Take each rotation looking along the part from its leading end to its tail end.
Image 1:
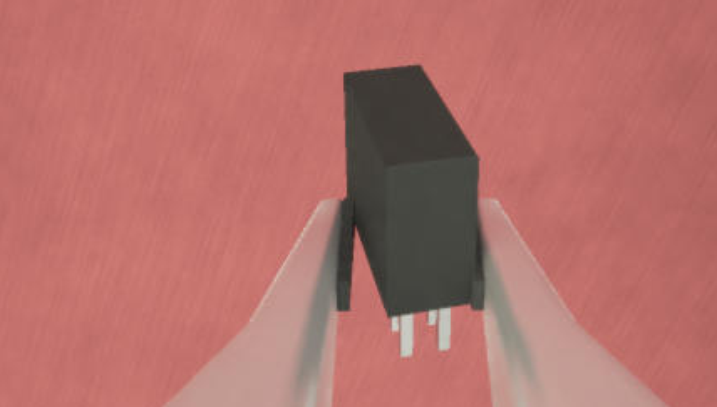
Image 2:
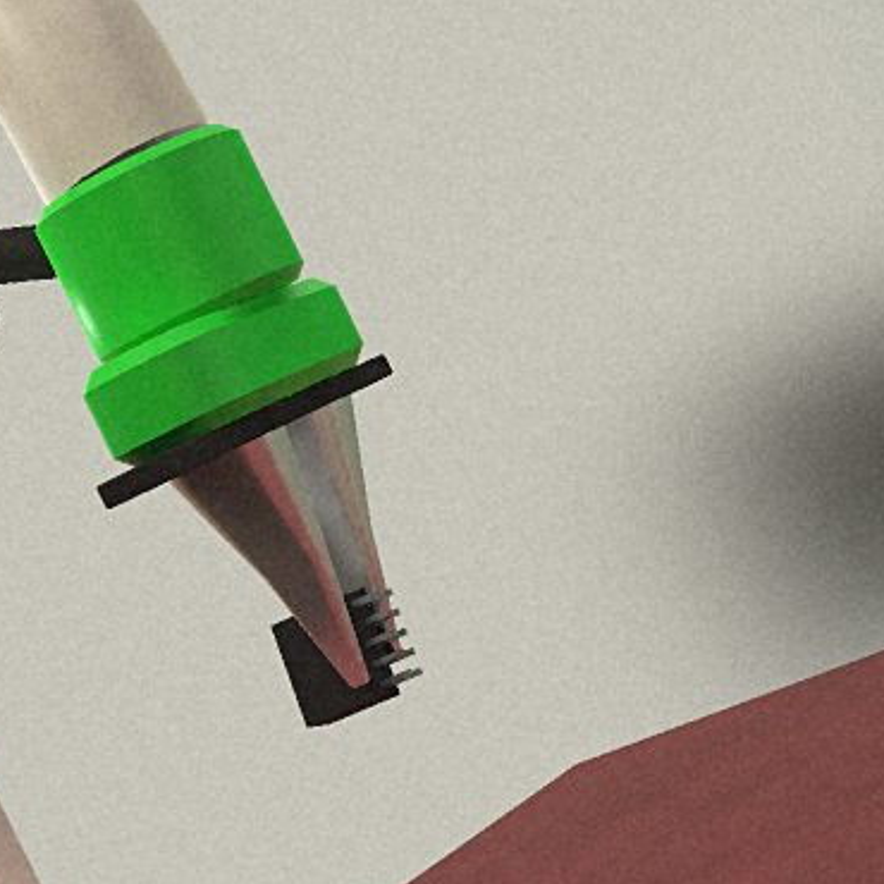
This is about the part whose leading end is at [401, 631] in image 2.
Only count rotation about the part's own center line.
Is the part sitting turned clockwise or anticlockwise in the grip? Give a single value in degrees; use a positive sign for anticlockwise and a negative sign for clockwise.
-14

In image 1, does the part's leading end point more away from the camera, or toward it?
Away

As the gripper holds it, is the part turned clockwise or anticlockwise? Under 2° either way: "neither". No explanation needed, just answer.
Clockwise
